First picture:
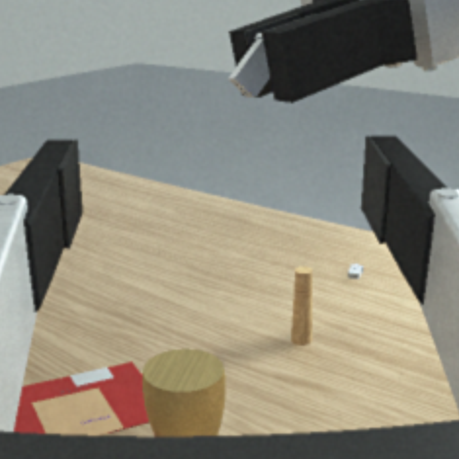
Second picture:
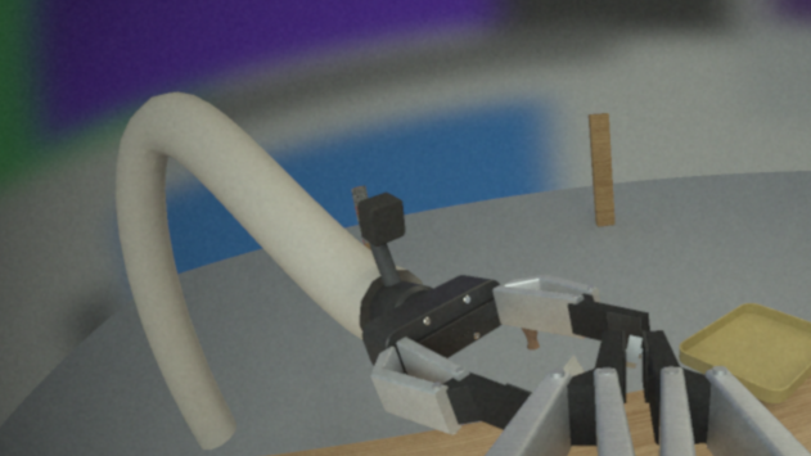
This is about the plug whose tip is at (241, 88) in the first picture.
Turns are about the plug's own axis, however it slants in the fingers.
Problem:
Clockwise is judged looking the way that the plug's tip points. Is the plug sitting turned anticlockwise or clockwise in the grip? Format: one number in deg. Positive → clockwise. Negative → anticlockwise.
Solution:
12.9
